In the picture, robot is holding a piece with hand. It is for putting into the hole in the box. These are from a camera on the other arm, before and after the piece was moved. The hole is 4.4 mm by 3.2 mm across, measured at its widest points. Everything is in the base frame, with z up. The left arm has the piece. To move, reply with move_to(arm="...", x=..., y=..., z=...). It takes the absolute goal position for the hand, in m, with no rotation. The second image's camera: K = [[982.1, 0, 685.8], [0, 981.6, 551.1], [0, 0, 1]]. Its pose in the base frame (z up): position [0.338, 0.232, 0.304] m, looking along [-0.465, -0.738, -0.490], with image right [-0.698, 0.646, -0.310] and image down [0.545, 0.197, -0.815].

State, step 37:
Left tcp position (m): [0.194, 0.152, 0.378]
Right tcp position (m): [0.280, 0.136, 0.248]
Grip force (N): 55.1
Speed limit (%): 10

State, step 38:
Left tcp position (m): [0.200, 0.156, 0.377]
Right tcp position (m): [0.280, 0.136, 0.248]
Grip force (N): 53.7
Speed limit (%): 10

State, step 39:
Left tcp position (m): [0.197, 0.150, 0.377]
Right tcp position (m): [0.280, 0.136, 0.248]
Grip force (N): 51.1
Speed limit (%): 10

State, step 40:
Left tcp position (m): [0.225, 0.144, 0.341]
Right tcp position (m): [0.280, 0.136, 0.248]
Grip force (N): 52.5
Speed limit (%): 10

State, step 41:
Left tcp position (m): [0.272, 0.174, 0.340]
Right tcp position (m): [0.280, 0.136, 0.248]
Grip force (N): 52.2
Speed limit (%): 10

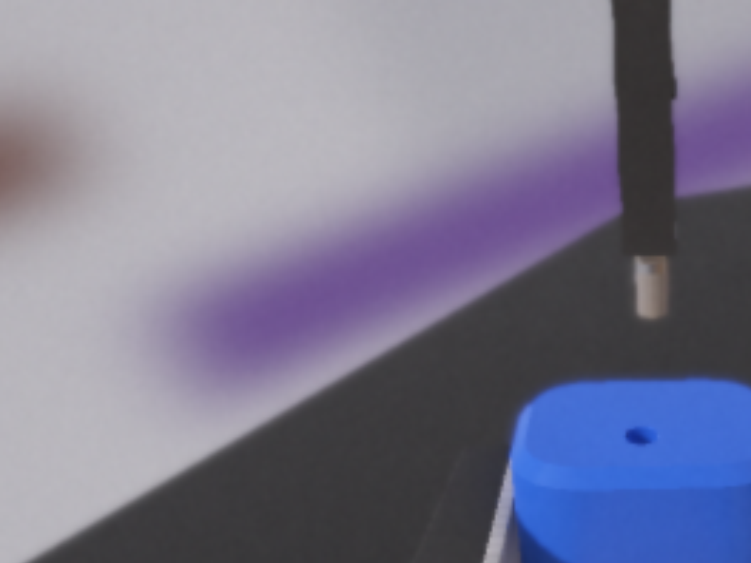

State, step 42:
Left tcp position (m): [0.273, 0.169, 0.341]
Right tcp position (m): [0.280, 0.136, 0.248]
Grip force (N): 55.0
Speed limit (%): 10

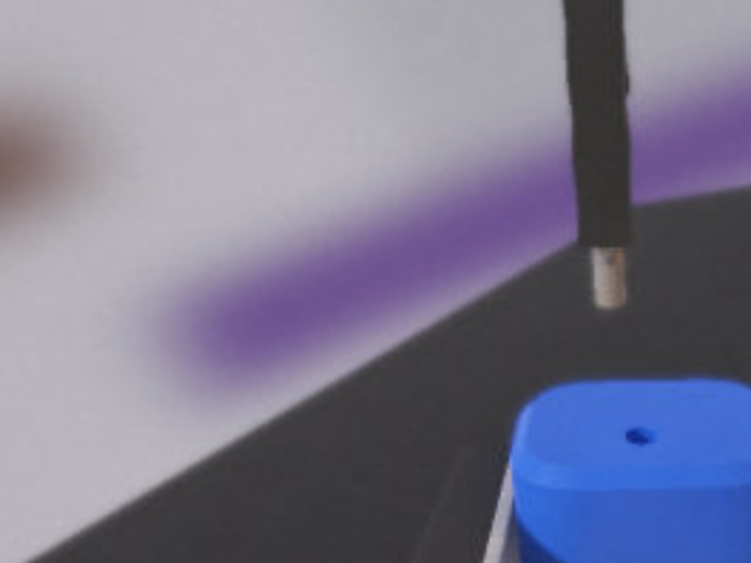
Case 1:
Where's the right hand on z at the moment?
0.248
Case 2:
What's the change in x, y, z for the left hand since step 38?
[0.073, 0.013, -0.036]
